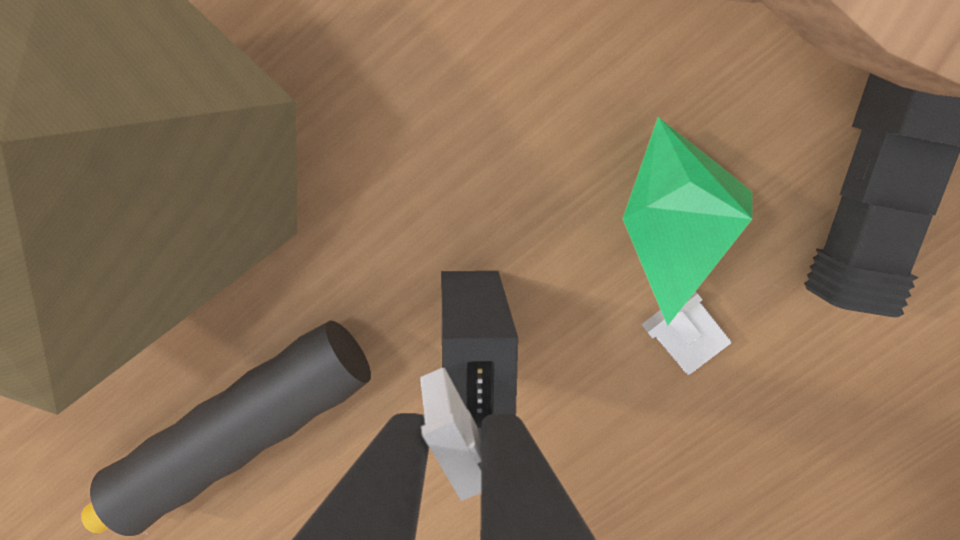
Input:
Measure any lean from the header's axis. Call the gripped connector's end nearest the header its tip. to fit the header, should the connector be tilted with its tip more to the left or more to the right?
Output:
right
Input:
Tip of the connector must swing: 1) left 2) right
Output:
2
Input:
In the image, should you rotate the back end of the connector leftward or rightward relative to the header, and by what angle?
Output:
Leftward, 4.1°
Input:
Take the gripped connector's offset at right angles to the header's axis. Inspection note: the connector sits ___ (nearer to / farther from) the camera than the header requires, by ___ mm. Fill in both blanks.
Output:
Nearer to, 2.0 mm
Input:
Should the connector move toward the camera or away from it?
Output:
away
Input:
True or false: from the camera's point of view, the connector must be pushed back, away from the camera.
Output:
True
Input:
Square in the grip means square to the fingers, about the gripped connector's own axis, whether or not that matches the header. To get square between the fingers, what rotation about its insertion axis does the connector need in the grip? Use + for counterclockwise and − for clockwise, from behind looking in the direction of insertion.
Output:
-22.7°
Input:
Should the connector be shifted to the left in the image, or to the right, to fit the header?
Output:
It should be shifted to the right.
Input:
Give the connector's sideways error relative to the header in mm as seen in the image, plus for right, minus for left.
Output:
-5.9 mm
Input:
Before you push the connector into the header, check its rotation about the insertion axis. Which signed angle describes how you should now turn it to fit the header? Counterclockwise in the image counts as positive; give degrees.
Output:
-23.8°
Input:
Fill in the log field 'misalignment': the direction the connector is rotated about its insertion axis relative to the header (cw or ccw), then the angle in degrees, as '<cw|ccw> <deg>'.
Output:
ccw 23.8
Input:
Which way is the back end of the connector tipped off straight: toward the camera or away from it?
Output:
The back end is tipped away from the camera.
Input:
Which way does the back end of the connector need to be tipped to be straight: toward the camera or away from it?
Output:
The back end needs to be tipped toward the camera.
